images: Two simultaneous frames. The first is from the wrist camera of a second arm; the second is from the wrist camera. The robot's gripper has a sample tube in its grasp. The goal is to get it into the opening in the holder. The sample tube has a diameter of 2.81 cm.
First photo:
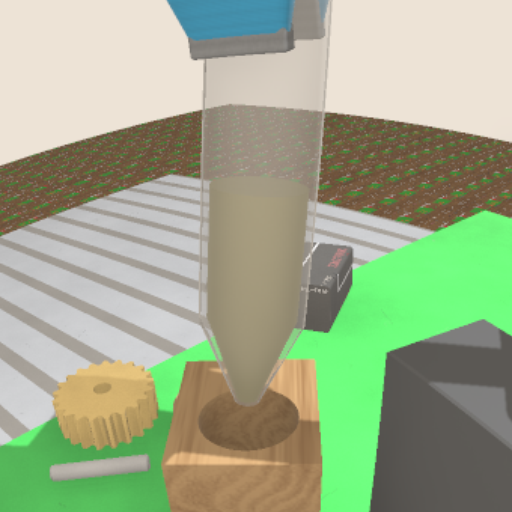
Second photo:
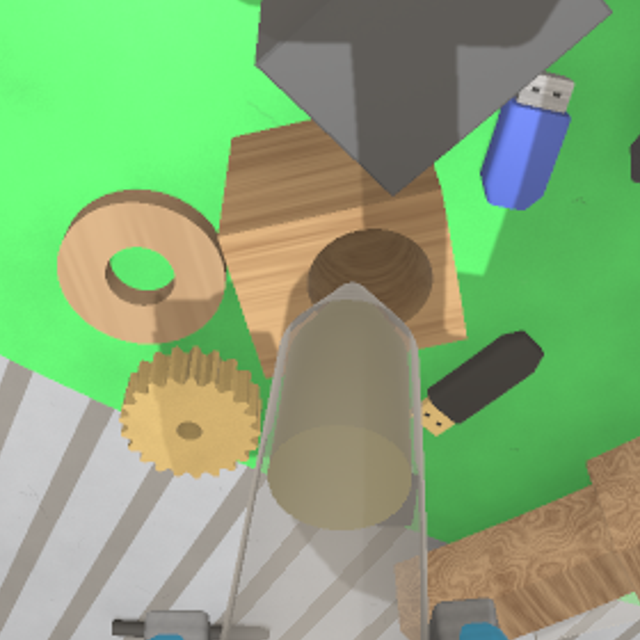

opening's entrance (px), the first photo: (248, 417)
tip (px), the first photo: (247, 399)
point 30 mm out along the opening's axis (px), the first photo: (241, 324)
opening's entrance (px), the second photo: (370, 283)
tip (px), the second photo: (352, 296)
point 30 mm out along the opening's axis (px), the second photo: (381, 368)
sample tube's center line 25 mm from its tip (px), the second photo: (348, 359)
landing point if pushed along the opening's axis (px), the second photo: (351, 288)
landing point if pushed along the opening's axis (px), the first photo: (247, 407)
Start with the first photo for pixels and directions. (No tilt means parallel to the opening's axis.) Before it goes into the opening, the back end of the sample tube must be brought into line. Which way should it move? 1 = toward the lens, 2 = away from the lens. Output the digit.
1
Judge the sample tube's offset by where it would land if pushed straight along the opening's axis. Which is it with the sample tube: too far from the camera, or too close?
Too far from the camera, 4 mm.
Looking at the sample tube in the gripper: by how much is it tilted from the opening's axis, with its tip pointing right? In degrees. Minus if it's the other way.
-6
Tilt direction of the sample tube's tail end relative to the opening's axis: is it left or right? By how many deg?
6° right
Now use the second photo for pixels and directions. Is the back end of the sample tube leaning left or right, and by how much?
Left, 5°
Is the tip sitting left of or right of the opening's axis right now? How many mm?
4 mm left
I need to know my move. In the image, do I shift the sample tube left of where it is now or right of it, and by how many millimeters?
Right of it, 4 mm
